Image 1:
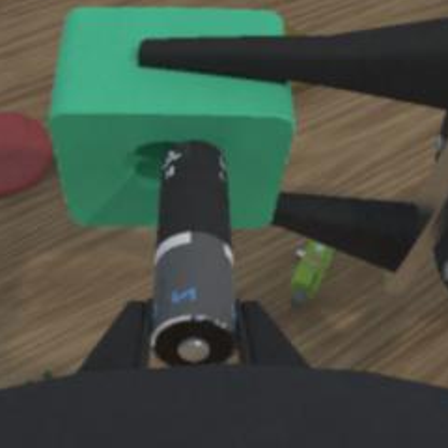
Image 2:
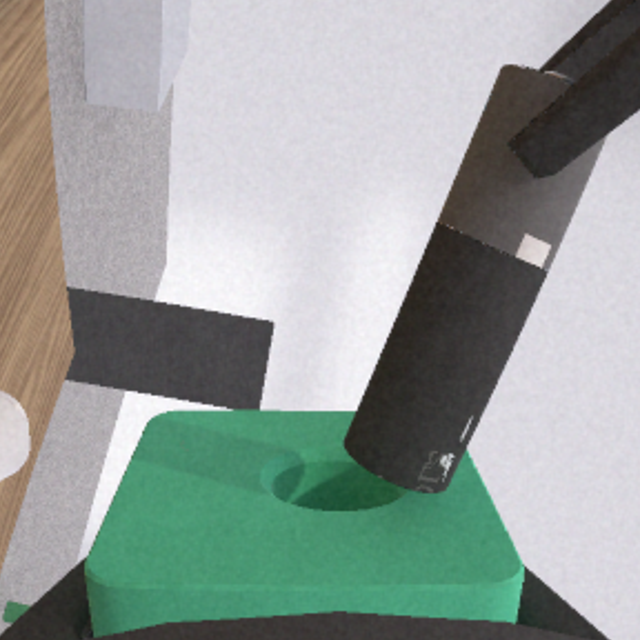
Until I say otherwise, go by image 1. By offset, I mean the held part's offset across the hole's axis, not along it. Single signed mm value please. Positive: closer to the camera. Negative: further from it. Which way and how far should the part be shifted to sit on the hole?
-6.9
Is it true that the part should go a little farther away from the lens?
Yes
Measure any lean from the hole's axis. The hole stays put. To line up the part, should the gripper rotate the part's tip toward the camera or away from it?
Rotate the tip 20° toward the camera.
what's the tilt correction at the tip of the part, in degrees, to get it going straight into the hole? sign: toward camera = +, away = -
+20°
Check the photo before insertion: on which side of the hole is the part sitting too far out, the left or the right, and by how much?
The right, 6.0 mm
